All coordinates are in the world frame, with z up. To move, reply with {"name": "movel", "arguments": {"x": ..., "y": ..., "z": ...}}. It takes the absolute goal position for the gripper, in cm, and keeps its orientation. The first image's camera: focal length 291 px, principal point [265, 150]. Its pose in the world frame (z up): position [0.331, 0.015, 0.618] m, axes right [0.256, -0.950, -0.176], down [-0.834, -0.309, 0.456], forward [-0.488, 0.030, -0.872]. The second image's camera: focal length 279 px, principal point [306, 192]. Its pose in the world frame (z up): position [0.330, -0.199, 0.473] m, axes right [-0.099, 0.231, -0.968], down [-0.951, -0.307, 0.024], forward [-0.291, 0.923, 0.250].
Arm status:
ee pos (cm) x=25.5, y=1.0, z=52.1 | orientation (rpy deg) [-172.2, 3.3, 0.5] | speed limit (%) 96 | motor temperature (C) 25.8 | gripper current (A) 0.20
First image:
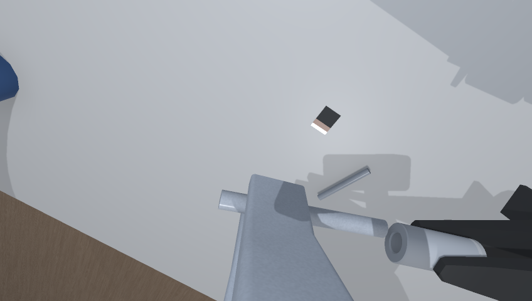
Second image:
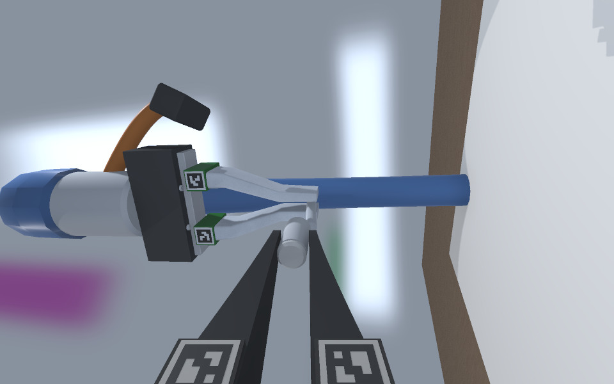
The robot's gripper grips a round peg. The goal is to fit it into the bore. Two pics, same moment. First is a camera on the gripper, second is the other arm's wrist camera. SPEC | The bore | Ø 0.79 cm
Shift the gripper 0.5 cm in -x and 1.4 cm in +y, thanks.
{"name": "movel", "arguments": {"x": 25.0, "y": 2.4, "z": 52.1}}
